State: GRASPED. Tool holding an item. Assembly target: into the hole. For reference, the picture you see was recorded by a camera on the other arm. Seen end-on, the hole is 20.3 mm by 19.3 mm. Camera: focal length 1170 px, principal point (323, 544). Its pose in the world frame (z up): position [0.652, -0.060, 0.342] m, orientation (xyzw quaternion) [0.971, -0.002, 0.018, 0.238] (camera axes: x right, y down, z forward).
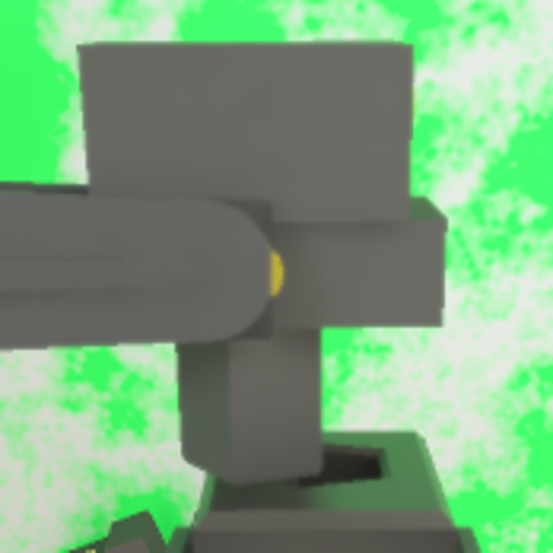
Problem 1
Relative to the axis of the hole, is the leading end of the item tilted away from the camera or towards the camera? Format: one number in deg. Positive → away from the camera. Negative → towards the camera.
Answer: +2.9
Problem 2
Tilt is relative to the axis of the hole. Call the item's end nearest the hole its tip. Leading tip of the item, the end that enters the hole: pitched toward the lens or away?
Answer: Away
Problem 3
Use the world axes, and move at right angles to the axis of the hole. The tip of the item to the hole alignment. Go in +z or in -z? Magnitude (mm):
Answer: -z, 5 mm
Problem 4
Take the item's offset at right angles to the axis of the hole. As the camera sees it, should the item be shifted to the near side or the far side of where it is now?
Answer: the far side
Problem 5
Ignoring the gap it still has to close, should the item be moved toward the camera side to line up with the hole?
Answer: No
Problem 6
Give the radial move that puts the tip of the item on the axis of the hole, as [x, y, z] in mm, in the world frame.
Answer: [8.8, -0.5, -5.0]
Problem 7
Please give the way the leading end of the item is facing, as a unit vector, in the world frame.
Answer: [0.00, -1.00, 0.06]
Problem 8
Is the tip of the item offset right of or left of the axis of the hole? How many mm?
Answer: Left, 9 mm
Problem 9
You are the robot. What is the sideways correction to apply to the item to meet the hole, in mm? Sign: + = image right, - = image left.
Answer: +9 mm
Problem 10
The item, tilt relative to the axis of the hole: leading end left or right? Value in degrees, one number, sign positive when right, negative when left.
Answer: +0.1
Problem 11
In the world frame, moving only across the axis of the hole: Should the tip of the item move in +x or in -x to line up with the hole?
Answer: +x
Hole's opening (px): (321, 463)
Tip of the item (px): (258, 460)
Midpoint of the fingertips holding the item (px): (270, 258)
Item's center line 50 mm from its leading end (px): (248, 68)
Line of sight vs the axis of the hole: 72.6°
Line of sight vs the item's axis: 69.9°
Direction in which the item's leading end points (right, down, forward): [0.00, 0.91, 0.41]
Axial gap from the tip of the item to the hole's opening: 2 mm
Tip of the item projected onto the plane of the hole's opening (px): (258, 474)
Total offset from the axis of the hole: 10 mm
